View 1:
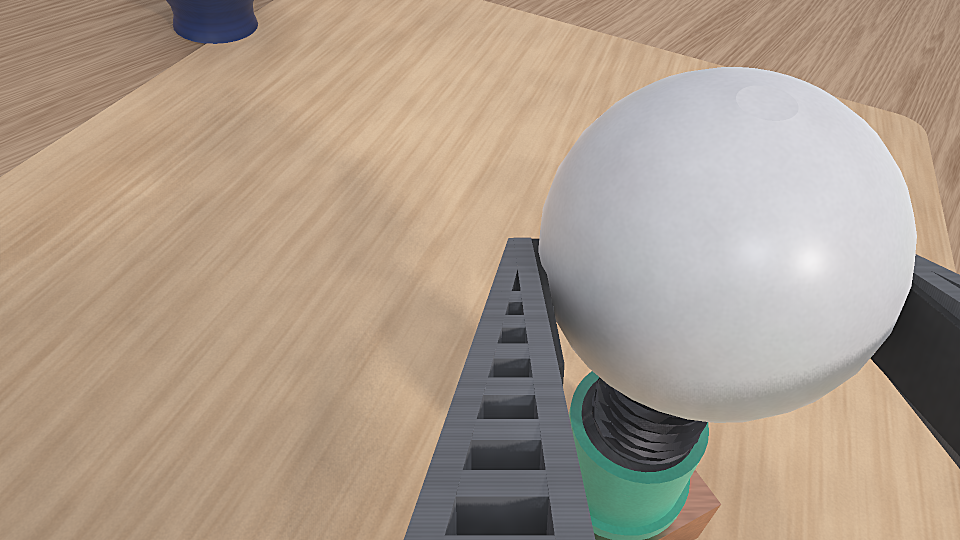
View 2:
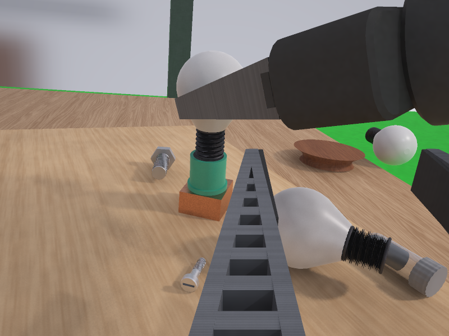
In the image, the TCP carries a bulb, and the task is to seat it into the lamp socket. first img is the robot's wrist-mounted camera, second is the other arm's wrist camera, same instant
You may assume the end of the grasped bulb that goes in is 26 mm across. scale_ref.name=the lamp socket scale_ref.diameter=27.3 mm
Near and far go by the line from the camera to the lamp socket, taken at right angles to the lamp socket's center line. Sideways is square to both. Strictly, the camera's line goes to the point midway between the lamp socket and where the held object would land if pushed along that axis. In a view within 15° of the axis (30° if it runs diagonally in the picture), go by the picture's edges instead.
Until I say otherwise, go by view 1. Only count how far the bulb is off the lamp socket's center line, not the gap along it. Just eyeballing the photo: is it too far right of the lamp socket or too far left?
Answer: It's too far right.
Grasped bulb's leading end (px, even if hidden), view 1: (644, 417)
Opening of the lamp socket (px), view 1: (638, 417)
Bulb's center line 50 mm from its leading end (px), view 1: (696, 283)
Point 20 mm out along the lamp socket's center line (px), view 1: (655, 372)
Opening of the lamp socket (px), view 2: (208, 154)
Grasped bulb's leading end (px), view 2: (209, 154)
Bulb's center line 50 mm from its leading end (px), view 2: (211, 99)
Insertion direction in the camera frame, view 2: [-0.06, 0.89, 0.45]
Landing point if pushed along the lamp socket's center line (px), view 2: (209, 154)
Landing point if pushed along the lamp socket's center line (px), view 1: (644, 417)
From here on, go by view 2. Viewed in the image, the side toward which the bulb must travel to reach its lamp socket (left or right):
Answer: Left
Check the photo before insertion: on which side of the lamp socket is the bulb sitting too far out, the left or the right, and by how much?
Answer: The right, 0.9 mm
